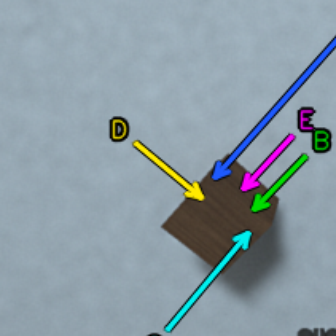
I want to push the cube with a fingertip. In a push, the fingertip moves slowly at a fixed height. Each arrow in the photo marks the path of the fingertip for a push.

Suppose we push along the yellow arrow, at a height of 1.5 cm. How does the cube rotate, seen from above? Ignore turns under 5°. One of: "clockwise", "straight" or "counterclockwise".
straight
